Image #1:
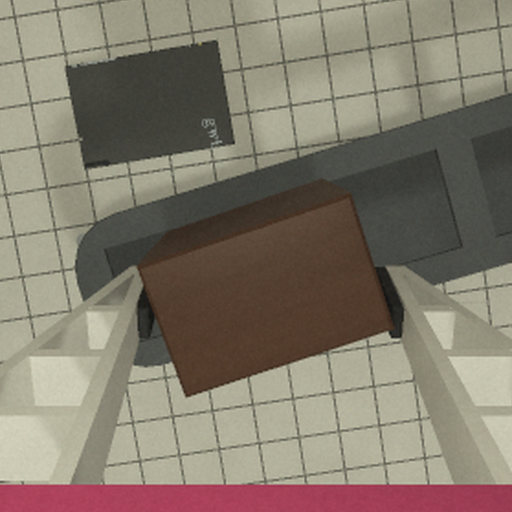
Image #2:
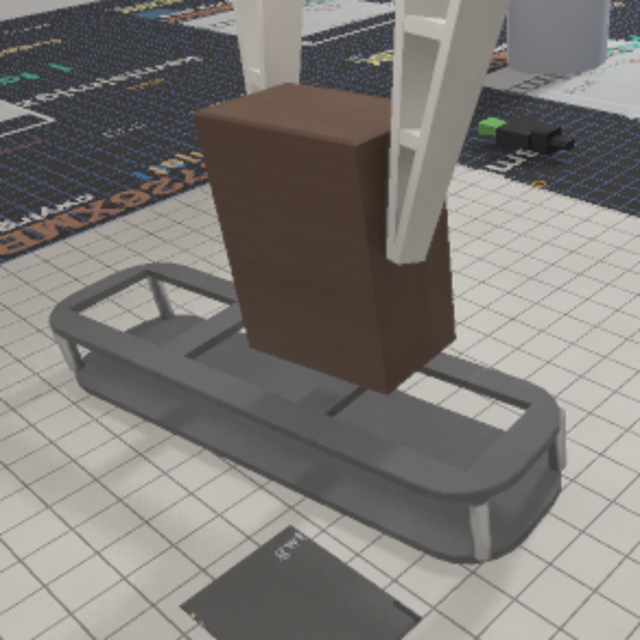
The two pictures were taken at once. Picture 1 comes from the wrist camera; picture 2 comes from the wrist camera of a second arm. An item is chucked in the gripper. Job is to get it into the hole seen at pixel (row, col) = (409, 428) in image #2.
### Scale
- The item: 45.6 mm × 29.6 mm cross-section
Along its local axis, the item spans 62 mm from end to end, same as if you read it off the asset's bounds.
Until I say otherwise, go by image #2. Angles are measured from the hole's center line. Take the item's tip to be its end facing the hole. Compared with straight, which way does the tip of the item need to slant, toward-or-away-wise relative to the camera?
Away from the camera
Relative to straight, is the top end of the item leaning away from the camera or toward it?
It leans 2 degrees away from the camera.
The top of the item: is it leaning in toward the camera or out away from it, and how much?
Out away from the camera, 2 degrees
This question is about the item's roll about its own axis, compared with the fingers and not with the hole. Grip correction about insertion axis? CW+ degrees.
+19°
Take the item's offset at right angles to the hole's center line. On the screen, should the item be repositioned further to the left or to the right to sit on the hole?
It should be repositioned further to the right.
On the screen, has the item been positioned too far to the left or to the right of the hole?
It has been positioned too far to the left.
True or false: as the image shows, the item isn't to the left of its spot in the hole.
False
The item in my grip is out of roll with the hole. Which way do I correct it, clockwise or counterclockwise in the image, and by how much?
Clockwise, by 2°.
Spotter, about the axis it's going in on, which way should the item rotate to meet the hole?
Clockwise
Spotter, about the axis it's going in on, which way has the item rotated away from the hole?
Counterclockwise
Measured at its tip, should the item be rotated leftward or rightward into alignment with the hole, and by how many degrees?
Rightward, 2°
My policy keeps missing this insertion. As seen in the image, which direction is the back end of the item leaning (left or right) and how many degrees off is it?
Right, 2 degrees
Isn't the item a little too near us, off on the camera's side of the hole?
No
